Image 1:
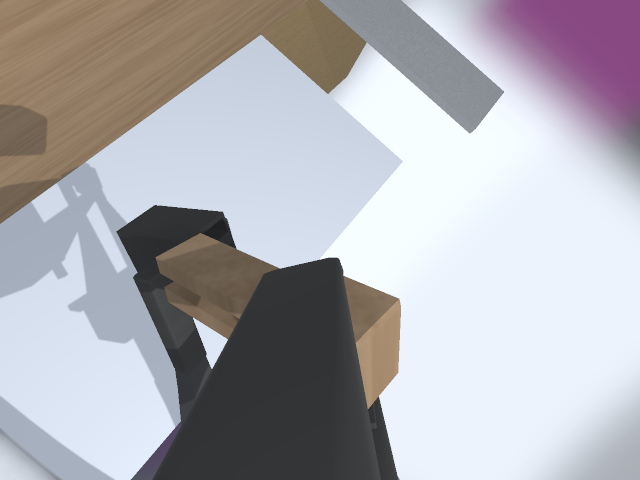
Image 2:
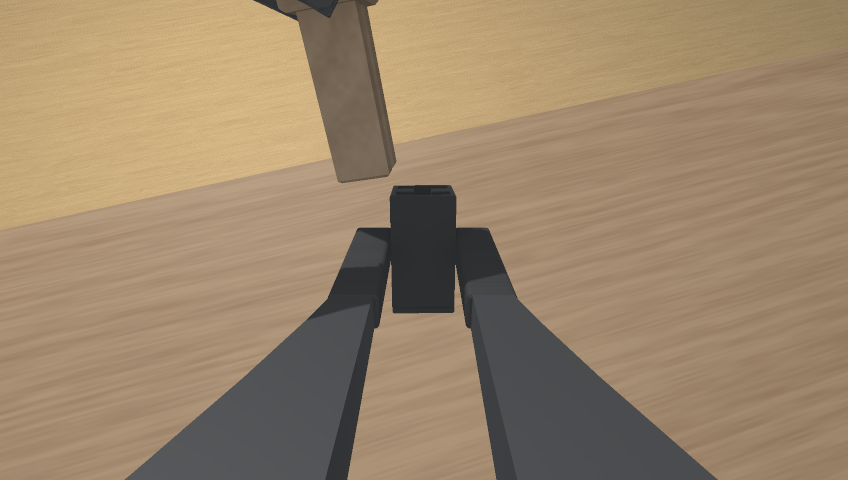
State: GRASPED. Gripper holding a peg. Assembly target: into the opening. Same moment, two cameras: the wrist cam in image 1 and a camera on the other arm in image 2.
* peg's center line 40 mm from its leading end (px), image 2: x=335, y=19
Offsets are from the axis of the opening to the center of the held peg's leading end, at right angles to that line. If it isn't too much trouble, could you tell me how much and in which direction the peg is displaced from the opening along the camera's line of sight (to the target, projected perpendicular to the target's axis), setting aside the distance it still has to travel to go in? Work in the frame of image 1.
15 mm toward the camera
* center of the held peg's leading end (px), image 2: x=369, y=173
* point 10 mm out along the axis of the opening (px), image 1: x=240, y=254
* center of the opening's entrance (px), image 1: x=215, y=250
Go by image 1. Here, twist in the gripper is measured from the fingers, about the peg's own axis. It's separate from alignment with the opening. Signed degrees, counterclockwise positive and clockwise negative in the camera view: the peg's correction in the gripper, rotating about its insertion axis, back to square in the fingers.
7°
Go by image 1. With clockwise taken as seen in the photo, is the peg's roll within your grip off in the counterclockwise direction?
No
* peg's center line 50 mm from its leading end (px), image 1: x=327, y=343
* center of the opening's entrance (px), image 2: x=422, y=189
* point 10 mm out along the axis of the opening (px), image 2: x=422, y=153
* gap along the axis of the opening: 4 mm
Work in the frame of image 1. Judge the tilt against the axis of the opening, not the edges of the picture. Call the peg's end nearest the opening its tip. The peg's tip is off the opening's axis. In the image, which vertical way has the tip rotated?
Up
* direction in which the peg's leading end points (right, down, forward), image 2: [0.16, 0.91, 0.39]
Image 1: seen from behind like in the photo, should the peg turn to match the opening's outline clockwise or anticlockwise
anticlockwise
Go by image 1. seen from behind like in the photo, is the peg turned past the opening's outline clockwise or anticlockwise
clockwise
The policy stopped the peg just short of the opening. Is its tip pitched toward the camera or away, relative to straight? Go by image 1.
Its tip is pitched away from the camera.
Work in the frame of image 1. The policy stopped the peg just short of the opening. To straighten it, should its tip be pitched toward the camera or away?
Its tip should be pitched toward the camera.
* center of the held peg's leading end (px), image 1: x=182, y=266
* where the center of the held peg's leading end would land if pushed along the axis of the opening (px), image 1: x=173, y=264
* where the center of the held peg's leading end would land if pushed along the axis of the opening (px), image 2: x=369, y=186
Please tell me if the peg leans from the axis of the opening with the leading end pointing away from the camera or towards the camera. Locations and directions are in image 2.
away
